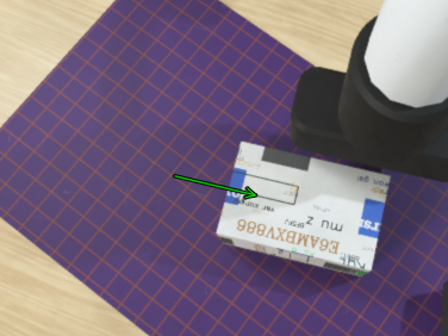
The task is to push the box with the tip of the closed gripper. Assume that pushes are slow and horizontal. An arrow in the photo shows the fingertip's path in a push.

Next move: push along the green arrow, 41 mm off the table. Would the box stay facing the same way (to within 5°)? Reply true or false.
true
